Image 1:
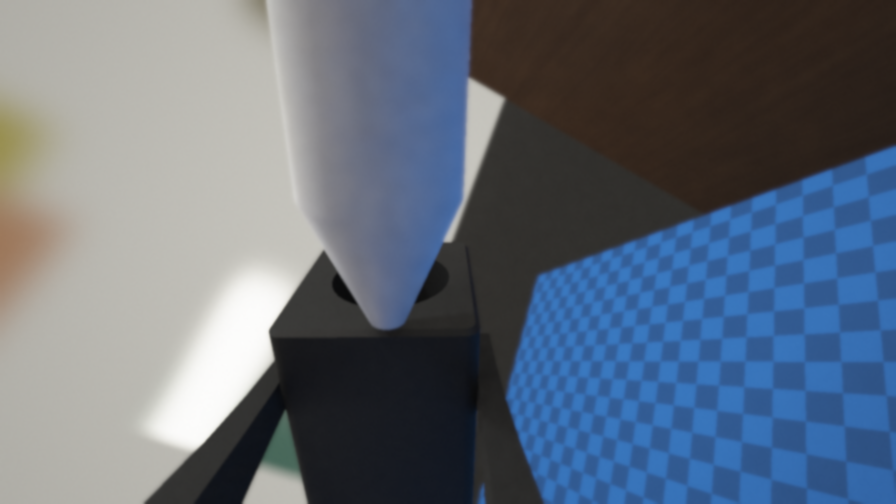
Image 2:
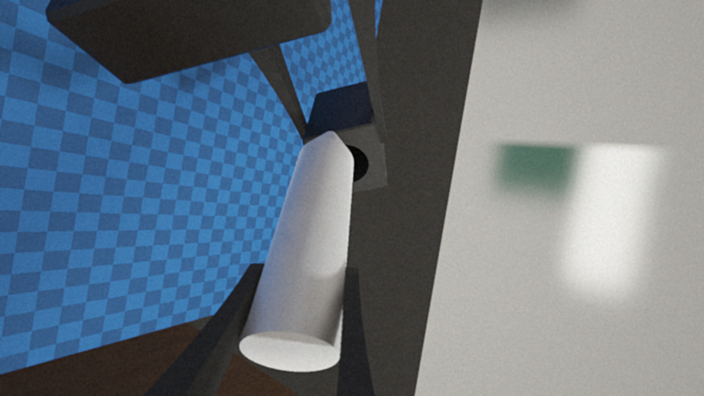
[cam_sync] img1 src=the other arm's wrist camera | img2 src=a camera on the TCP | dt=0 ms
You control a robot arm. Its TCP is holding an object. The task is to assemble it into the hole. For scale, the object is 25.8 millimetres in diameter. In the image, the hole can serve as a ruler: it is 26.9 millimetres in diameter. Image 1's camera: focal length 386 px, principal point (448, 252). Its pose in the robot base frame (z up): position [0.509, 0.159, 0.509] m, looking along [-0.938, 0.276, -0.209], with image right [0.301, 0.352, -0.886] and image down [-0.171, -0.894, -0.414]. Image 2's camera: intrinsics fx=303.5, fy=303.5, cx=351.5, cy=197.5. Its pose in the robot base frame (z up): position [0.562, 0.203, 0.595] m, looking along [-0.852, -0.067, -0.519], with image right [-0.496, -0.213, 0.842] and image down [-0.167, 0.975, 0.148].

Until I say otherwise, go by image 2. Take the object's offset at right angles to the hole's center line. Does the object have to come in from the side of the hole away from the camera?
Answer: No

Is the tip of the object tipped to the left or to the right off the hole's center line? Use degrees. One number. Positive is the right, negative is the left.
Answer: 1

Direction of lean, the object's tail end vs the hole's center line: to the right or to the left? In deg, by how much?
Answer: 1° left

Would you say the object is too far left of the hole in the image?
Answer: Yes

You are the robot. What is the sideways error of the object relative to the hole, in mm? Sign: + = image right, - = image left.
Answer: -9.5 mm

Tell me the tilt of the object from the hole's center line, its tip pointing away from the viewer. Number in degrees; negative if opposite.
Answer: -1
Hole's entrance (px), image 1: (391, 276)
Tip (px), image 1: (388, 319)
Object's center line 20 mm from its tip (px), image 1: (383, 214)
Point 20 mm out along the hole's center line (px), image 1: (386, 193)
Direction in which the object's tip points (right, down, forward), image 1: [-0.02, 0.92, 0.40]
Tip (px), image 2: (330, 136)
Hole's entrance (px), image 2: (345, 164)
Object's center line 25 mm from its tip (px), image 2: (325, 164)
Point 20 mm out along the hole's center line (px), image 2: (343, 187)
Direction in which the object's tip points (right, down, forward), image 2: [0.05, -0.67, 0.74]
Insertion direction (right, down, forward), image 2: [0.03, -0.66, 0.75]
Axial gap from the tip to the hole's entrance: 2.3 mm
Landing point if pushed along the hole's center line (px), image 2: (331, 134)
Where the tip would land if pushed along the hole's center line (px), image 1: (388, 329)

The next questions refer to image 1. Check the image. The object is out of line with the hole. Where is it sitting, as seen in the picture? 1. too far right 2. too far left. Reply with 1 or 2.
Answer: 2

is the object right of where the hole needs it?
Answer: no
